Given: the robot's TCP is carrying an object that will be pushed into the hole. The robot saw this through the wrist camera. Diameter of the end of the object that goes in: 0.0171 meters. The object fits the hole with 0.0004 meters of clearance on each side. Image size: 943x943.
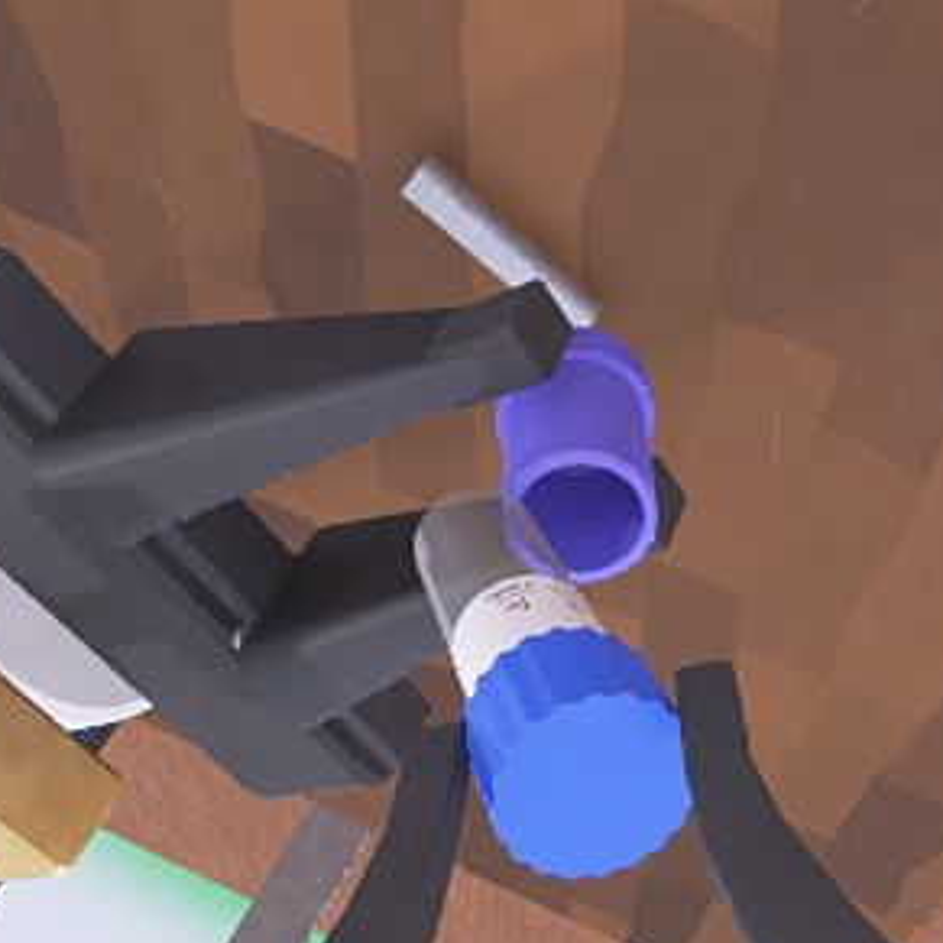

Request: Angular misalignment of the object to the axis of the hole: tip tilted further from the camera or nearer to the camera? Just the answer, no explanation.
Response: further
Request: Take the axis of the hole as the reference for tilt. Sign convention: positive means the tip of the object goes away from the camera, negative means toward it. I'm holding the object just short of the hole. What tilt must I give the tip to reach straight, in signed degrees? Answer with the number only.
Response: -10.3
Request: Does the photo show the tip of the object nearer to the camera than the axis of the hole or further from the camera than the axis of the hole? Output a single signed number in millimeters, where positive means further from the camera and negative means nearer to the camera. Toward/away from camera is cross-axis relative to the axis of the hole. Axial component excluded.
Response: +2.3
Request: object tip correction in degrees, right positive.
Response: 13.4
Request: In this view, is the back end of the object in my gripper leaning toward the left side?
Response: No
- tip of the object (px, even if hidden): [475, 541]
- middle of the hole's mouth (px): [580, 520]
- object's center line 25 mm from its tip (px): [514, 621]
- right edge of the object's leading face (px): [529, 537]
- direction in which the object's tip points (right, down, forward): [-0.28, -0.44, 0.85]
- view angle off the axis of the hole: 32.6 degrees
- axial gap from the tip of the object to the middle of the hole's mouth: 2.3 mm
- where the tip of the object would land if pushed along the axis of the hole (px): [475, 532]
